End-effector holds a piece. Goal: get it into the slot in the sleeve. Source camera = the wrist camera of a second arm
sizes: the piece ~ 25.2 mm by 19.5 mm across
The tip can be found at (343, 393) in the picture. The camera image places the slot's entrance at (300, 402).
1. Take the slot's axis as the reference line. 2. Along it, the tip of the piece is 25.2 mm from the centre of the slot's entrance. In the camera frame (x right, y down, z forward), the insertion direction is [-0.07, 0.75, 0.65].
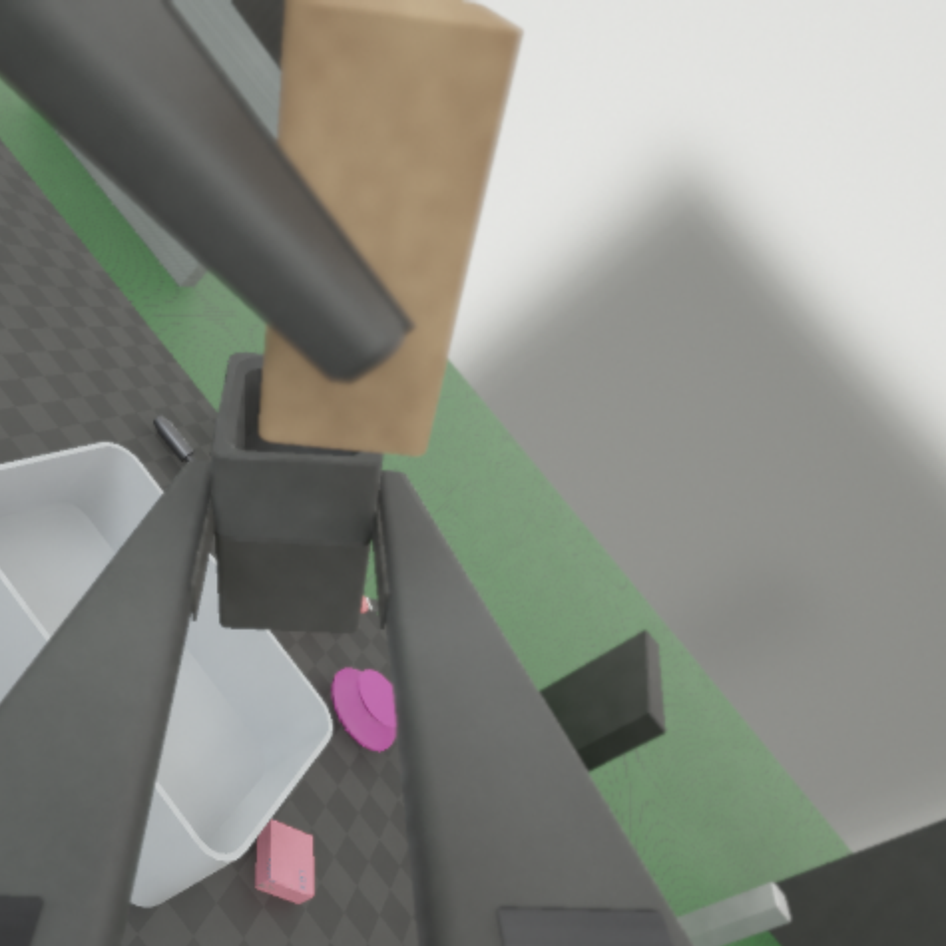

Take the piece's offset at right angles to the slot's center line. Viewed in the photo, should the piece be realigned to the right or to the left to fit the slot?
Left
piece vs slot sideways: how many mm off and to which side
6.5 mm, right
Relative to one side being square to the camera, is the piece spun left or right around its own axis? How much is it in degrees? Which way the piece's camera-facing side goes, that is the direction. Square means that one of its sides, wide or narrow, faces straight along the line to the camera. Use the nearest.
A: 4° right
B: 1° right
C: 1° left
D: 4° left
A
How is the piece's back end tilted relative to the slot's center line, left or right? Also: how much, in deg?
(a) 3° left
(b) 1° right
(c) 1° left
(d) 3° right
d
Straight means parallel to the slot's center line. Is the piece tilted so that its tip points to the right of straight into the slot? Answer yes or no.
no
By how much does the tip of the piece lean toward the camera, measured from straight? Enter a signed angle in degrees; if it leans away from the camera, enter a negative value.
2°
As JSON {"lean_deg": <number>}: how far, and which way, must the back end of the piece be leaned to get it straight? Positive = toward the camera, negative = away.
{"lean_deg": 2}
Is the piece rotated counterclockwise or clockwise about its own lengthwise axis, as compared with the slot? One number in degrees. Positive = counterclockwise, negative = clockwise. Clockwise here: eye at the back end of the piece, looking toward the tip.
-1
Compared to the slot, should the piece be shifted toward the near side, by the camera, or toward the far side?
Toward the far side, 35.9 mm.
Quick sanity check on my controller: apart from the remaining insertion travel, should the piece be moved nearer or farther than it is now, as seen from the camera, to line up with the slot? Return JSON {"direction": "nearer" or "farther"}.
{"direction": "farther"}
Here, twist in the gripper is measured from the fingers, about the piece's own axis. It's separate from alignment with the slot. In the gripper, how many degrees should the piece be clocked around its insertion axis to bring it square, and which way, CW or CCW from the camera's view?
19° CW
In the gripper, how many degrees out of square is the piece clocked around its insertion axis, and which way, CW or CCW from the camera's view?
19° CCW
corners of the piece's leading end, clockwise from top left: (274, 340), (411, 355), (427, 458), (257, 440)
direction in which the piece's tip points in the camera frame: [-0.11, 0.78, 0.62]
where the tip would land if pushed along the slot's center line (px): (330, 536)
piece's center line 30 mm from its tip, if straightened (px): (366, 140)
